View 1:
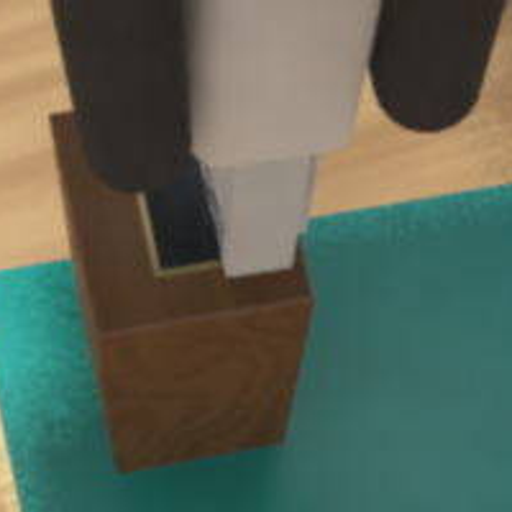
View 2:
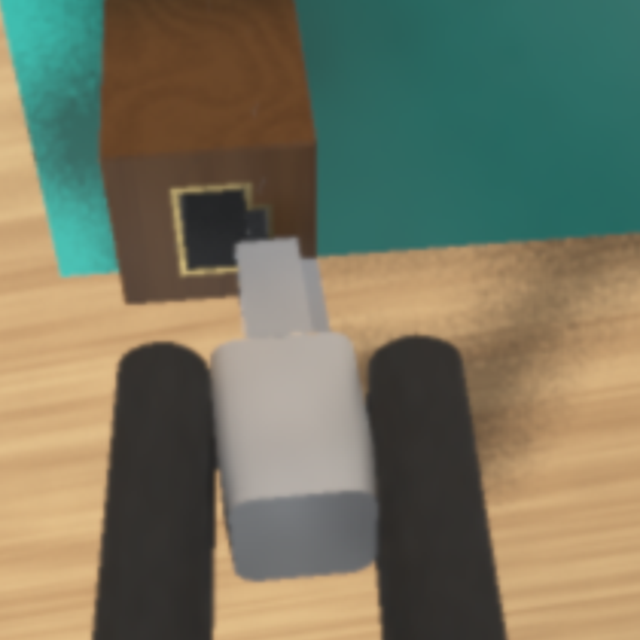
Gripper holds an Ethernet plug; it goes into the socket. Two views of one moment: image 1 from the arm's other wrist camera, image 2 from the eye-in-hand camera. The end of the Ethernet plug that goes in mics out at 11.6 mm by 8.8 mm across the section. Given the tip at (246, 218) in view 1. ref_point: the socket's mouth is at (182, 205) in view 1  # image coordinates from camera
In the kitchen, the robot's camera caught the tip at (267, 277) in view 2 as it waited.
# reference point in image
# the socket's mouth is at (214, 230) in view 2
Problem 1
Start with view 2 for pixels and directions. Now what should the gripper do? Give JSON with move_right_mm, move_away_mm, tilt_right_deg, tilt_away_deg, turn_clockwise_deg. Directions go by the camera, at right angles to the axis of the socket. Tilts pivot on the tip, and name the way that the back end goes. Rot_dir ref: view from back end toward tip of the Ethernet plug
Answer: {"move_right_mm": -5.4, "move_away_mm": -4.7, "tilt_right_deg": -1, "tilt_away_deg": 3, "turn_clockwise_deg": 0}
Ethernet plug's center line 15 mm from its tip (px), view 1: (259, 87)
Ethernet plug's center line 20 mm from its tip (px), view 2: (287, 417)
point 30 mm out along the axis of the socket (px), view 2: (229, 458)
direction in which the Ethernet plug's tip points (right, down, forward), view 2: [-0.06, -0.65, 0.75]
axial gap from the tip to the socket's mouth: 3 mm
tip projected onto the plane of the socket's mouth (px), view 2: (265, 255)
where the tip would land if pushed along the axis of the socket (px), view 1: (244, 241)
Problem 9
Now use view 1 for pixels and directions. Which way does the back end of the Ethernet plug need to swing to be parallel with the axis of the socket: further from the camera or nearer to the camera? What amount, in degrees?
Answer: 4° nearer
